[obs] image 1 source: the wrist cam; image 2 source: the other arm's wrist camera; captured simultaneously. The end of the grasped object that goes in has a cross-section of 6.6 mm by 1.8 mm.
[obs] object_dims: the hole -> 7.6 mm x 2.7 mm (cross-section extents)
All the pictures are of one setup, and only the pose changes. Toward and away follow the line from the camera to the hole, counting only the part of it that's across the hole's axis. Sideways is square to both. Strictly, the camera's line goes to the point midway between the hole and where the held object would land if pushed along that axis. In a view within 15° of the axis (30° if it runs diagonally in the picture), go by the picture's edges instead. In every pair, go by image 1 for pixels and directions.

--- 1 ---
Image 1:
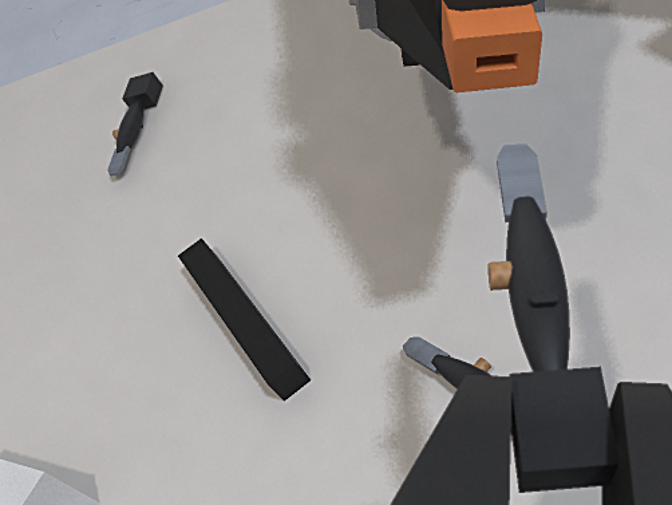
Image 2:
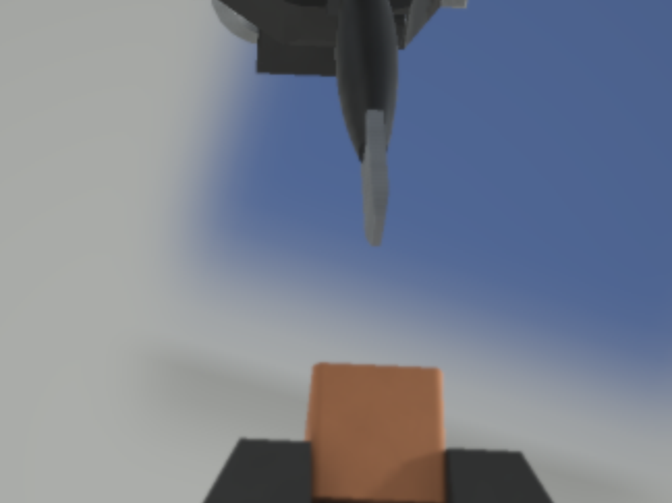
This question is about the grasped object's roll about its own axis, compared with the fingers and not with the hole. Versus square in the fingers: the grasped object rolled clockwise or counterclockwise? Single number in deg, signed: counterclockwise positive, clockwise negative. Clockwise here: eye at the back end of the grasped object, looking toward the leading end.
0
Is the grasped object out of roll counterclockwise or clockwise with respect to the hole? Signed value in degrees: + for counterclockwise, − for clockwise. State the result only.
1

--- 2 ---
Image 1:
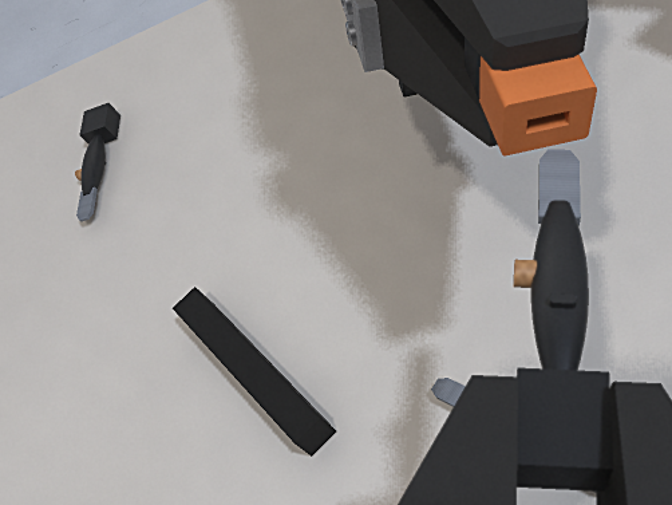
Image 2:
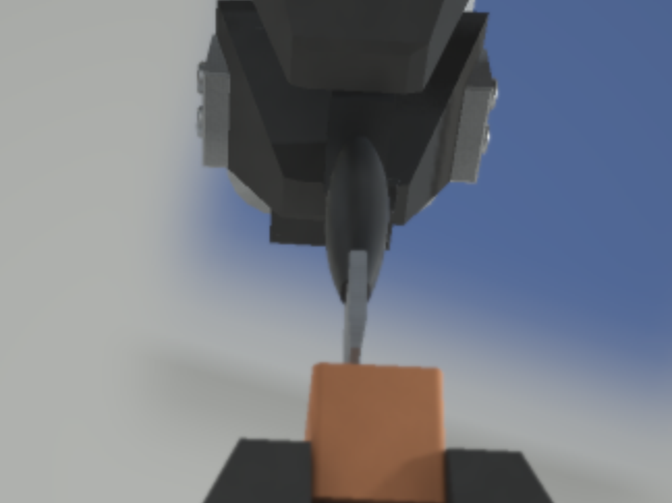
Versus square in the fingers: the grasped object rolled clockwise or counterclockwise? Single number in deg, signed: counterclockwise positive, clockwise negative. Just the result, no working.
0
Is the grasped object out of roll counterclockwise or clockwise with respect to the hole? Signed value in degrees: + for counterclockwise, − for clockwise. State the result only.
0

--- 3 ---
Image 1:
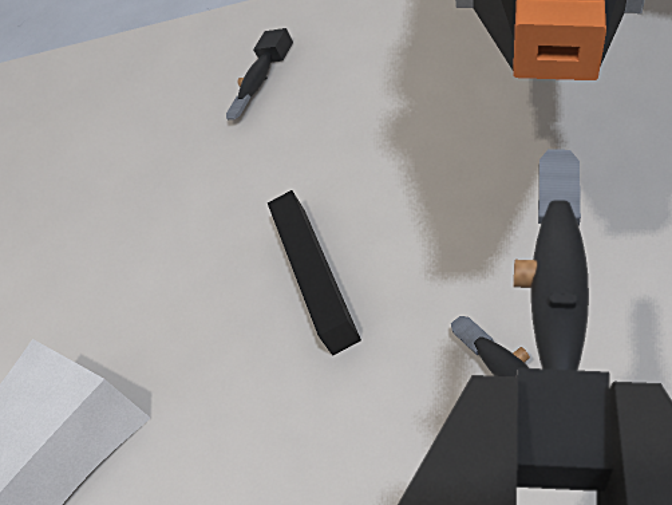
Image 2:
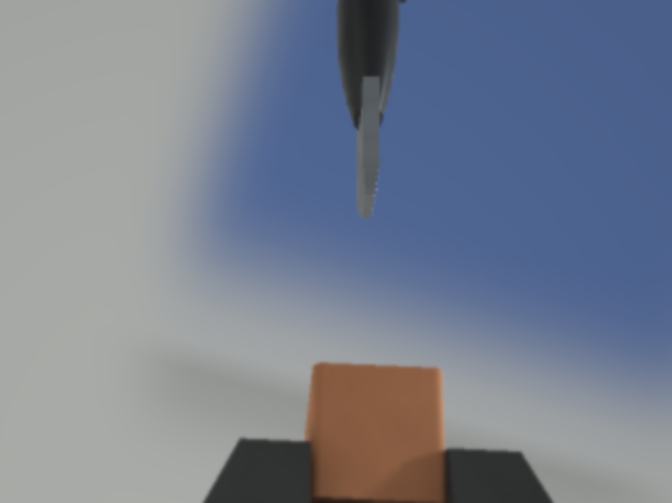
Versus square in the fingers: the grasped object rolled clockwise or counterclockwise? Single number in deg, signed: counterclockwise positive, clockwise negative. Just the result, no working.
0
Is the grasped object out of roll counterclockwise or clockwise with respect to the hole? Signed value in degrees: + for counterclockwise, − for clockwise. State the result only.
0

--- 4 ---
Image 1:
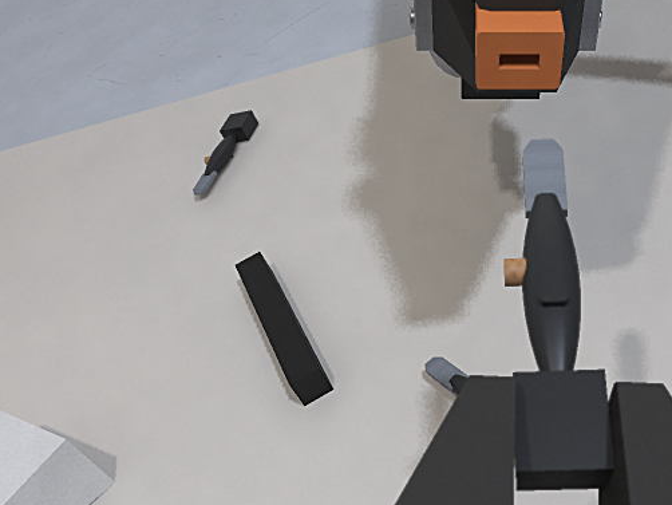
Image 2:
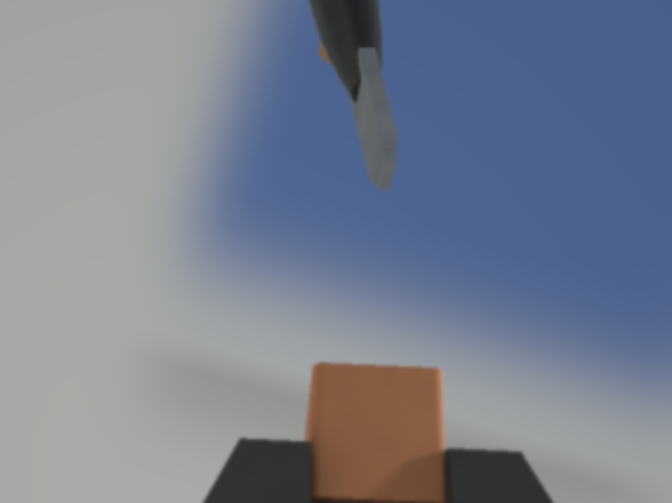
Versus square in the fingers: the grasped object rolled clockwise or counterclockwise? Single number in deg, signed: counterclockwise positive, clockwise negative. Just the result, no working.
3
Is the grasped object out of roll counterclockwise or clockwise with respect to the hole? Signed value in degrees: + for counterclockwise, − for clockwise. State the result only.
4
